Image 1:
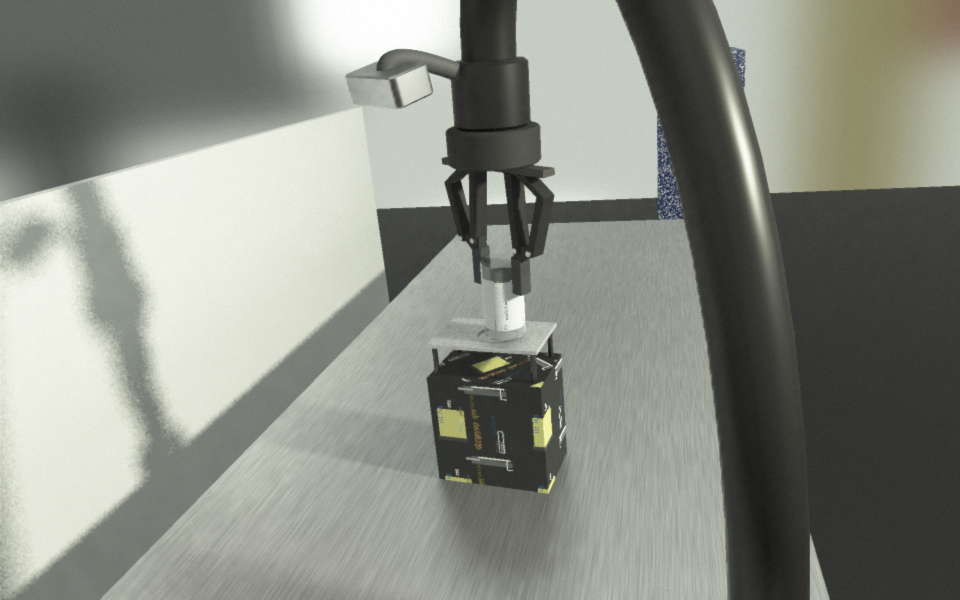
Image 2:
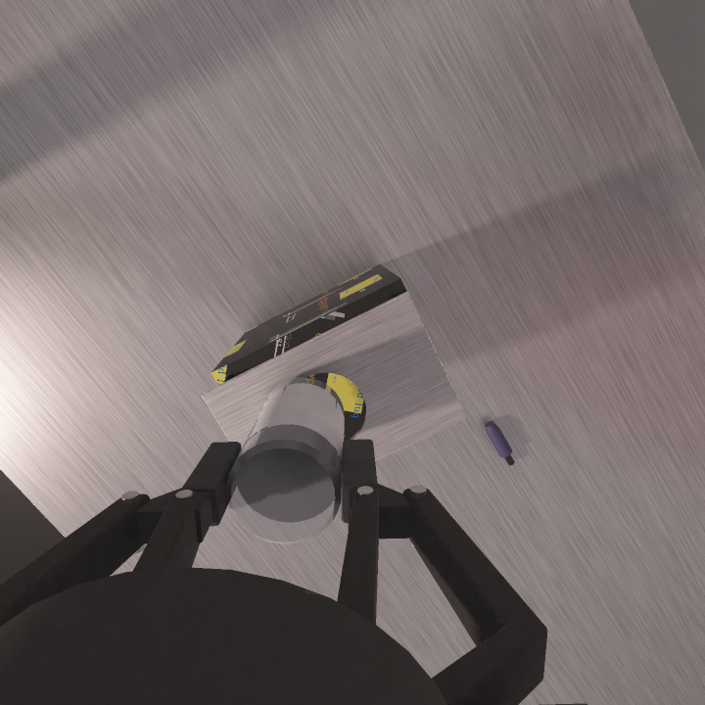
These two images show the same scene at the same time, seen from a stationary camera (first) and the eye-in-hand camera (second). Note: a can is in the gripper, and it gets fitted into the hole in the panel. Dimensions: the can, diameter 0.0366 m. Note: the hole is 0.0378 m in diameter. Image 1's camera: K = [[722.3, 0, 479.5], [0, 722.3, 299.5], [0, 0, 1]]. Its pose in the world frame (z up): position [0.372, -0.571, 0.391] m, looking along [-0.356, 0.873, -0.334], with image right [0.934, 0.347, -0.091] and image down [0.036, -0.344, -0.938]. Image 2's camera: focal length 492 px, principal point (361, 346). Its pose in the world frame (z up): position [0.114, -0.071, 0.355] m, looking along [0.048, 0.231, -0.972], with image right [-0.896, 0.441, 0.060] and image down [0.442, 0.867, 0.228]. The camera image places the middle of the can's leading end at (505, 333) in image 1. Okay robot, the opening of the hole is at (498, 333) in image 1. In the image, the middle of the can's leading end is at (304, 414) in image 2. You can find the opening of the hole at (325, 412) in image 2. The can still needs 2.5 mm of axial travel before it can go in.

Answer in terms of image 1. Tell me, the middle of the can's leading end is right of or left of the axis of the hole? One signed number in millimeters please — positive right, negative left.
6.6
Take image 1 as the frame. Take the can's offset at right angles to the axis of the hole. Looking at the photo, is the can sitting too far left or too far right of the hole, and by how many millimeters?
Too far right, 6.6 mm
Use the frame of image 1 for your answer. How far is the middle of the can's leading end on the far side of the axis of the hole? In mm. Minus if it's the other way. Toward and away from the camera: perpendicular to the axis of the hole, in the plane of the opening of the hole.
-6.9
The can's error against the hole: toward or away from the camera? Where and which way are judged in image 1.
Toward
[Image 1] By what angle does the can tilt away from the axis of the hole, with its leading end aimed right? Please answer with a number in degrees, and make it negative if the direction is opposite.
-1
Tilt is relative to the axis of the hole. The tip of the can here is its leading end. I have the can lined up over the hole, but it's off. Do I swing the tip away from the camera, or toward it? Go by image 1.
Toward the camera.
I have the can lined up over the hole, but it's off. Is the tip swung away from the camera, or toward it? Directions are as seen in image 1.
Away from the camera.
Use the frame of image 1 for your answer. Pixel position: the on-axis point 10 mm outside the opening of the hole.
(497, 323)
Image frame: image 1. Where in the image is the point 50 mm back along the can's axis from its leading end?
(502, 281)
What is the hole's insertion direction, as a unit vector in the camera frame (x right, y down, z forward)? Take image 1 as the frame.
[0.09, 0.94, 0.33]
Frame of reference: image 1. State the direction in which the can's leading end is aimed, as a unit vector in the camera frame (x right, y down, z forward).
[0.07, 0.93, 0.36]
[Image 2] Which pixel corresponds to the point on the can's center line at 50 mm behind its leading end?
(291, 465)
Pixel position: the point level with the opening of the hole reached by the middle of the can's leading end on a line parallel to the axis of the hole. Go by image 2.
(304, 412)
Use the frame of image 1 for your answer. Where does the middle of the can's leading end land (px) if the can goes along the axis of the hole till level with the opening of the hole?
(505, 336)
